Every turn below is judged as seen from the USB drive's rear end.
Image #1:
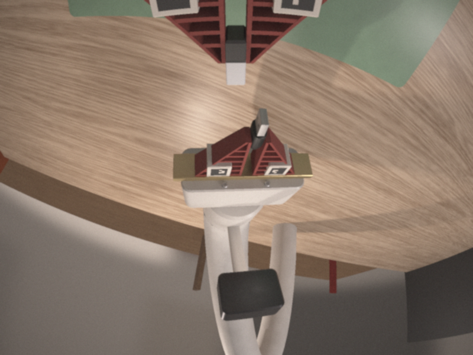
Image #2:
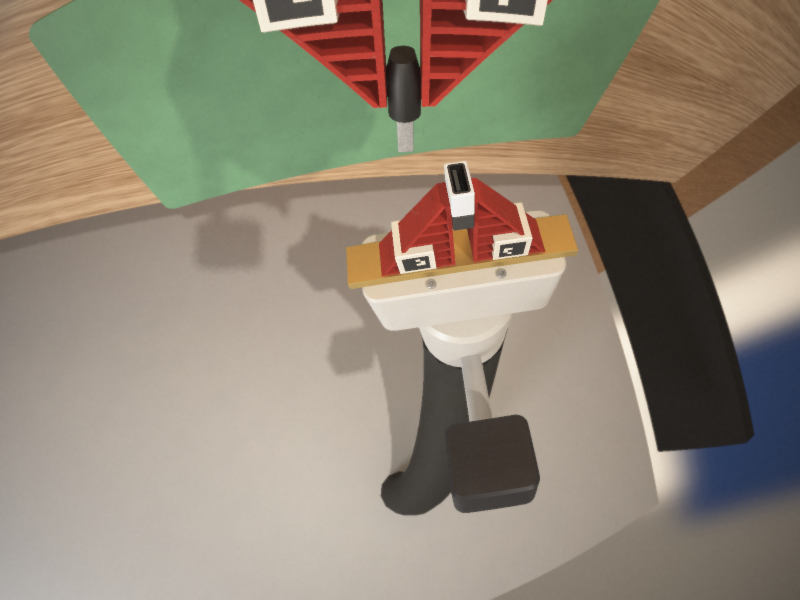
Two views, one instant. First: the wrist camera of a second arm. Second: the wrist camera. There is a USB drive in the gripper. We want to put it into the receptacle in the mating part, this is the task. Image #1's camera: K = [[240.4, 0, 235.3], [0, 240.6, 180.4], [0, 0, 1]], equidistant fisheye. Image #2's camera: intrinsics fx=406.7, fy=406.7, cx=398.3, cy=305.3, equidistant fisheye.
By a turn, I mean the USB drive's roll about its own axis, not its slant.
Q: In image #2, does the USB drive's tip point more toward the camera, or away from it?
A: Away
